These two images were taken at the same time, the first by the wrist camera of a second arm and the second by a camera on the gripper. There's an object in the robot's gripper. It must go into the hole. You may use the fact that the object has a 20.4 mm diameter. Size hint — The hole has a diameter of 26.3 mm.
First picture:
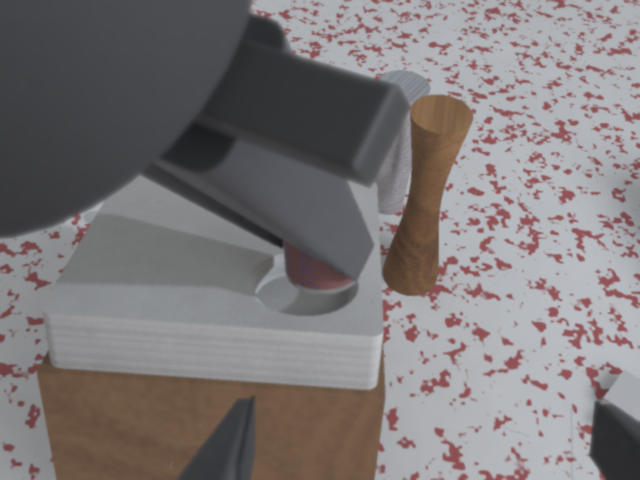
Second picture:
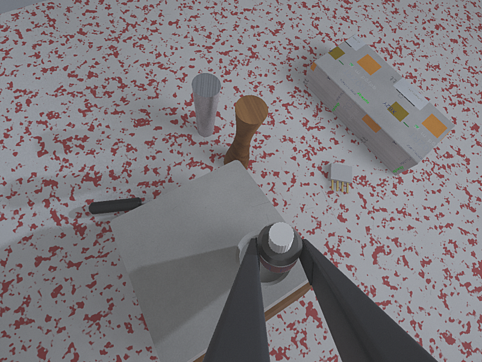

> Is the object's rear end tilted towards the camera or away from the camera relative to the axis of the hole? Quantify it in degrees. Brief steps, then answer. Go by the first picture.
If it were straight, the object would be seen about 56° from end-on
It's seen about 54° from end-on
Its rear end leans 56 - 54 = 2° towards the camera, so its leading end points away from the camera
Answer: 2° towards

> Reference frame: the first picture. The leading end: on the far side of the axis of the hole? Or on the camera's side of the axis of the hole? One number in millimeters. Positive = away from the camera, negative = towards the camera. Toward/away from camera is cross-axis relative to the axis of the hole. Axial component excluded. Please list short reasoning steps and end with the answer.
The first picture: leading end at x=324, y=275, hole at x=303, y=282
The second picture: leading end at x=277, y=253, hole at x=264, y=256
Let g be the gap along the axis, d the offset away from the first picture's camera, and s the offset to the right in the first picture
s ≈ 5.6 mm
In the first picture it looks 1.9 mm out along the axis: 0.82 g + 0.57 d - 0.01 s = 1.9
In the second picture it looks 6.5 mm across the axis (right is positive): -0.72 d + 0.7 s = 6.5
Solving: g = 4.9 mm, d = -3.6 mm
Answer: -3.6
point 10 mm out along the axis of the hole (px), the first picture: x=304, y=251
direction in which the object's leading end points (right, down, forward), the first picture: [0.04, 0.83, 0.55]
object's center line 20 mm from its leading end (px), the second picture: x=279, y=242
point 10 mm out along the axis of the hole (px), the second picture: x=265, y=249
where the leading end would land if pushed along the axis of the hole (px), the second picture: x=276, y=256
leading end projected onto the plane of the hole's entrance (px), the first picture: x=323, y=291

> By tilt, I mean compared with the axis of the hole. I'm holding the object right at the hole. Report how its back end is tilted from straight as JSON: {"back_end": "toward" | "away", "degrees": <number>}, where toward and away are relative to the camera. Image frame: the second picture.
{"back_end": "toward", "degrees": 5}

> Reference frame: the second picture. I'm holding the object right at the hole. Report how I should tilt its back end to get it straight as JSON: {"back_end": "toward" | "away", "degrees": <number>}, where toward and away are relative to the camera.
{"back_end": "away", "degrees": 5}

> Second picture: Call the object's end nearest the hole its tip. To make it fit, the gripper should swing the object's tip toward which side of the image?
Left

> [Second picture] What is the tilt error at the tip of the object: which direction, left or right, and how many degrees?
Right, 2°
